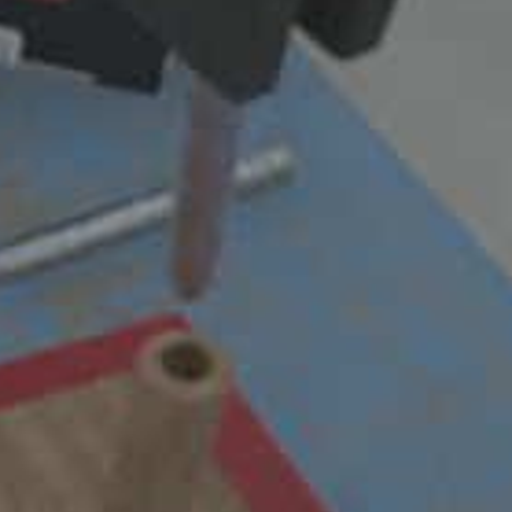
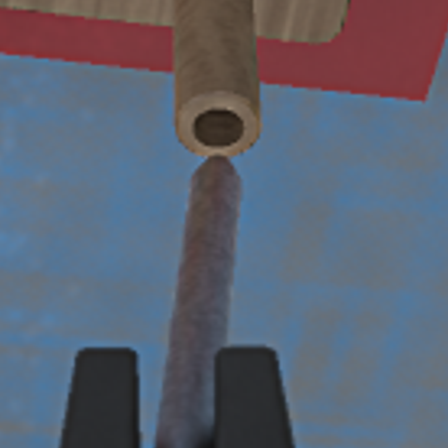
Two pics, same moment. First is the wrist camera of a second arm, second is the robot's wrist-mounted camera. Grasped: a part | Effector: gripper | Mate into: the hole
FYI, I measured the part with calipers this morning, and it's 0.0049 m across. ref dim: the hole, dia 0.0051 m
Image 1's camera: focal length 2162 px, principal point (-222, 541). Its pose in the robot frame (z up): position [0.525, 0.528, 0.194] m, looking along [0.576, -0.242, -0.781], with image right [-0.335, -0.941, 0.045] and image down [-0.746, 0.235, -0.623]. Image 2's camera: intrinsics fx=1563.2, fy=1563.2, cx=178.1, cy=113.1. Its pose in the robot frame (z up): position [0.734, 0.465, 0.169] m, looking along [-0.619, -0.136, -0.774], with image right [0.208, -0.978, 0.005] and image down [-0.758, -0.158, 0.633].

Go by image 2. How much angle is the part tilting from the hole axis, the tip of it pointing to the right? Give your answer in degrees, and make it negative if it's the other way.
+5.8
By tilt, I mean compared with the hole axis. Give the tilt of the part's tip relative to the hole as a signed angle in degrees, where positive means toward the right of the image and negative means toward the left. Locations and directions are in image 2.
+5.8°
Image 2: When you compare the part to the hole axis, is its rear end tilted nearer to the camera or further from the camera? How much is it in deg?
1.1° nearer
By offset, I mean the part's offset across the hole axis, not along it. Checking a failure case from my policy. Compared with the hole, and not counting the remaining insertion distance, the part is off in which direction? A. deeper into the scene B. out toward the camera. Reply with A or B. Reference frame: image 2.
B
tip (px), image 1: (188, 293)
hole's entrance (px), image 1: (187, 362)
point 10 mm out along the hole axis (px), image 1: (208, 284)
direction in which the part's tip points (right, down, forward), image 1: [0.05, 0.59, 0.81]
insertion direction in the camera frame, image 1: [-0.05, 0.62, 0.78]
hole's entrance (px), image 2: (218, 128)
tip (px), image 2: (218, 163)
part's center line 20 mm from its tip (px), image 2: (200, 317)
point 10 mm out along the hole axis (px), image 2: (221, 196)
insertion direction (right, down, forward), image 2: [-0.01, -0.63, 0.77]
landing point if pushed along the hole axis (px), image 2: (216, 114)
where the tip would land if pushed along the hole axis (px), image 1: (173, 350)
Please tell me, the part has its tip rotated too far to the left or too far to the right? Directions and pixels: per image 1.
Too far to the right.
